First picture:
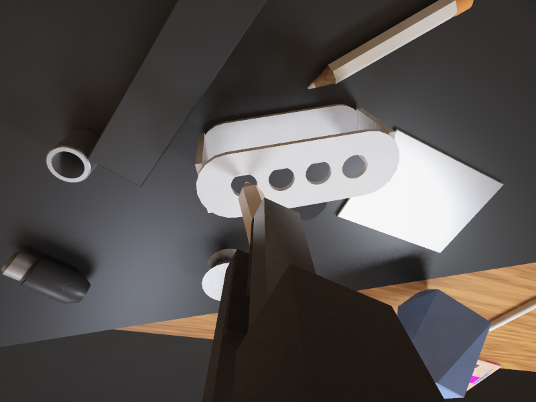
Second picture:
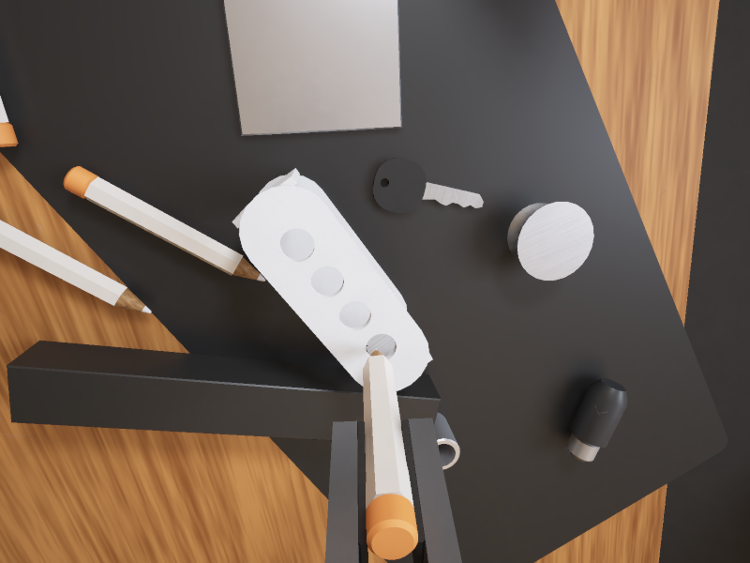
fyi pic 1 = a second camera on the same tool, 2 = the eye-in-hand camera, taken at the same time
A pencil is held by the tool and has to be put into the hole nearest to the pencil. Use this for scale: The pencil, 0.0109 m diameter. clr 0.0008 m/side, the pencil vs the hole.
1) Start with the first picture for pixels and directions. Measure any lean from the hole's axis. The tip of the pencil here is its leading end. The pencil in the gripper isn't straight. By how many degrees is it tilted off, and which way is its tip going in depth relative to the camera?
5°, tip away from the camera

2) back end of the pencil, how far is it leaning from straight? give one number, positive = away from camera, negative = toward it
-5°
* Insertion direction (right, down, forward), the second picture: [-0.14, -0.32, 0.94]
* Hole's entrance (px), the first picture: (244, 185)
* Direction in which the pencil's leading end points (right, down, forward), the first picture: [-0.19, -0.45, 0.87]
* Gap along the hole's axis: 1 mm
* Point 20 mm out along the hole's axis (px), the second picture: (389, 373)
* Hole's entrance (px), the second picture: (381, 347)
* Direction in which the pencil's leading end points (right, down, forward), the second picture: [-0.04, -0.31, 0.95]
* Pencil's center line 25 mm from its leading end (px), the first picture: (255, 208)
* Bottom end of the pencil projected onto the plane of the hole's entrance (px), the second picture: (375, 348)
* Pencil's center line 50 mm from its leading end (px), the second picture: (382, 429)
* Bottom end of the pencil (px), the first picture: (246, 182)
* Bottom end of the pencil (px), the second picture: (376, 349)
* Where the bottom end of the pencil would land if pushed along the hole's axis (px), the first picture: (246, 181)

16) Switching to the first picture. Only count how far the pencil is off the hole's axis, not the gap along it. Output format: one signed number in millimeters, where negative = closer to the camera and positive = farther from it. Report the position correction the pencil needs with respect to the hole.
2

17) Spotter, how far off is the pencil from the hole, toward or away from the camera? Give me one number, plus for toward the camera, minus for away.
+2 mm
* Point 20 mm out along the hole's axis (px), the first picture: (247, 209)
